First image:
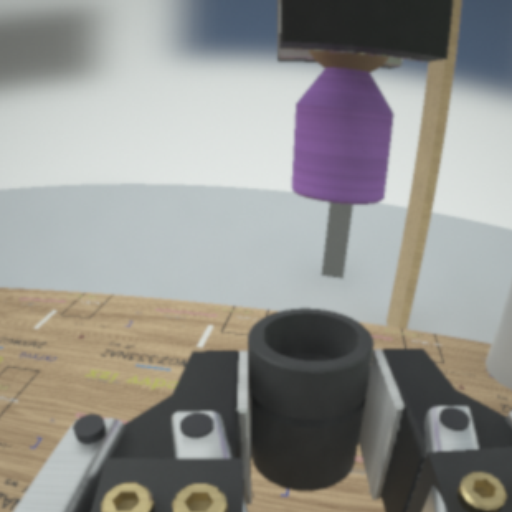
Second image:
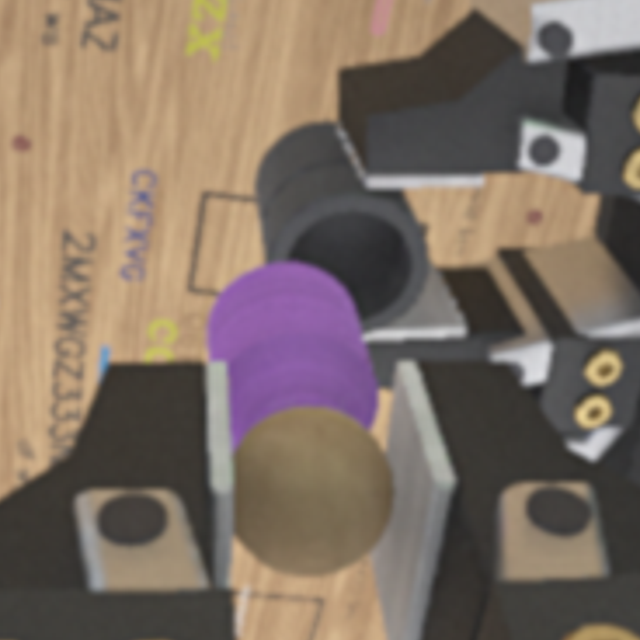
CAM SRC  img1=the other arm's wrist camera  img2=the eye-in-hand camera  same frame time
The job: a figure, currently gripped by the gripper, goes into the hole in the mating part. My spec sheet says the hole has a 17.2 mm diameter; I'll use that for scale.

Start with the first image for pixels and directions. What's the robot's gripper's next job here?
Swing the figure's back end 2° left, pivoting on its leading end. Shift the figure 3.3 mm left and 11.6 mm towards the camera. Then guide it straight in.
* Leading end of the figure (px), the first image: (337, 194)
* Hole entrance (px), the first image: (311, 335)
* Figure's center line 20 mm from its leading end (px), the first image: (346, 84)
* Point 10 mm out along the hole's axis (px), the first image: (313, 282)
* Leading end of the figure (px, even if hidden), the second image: (282, 327)
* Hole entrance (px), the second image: (349, 268)
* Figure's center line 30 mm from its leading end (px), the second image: (310, 500)
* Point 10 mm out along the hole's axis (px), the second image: (360, 306)
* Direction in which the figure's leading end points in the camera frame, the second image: [-0.04, -0.61, 0.79]
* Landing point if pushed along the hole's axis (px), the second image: (268, 237)
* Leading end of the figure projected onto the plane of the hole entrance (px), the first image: (330, 307)
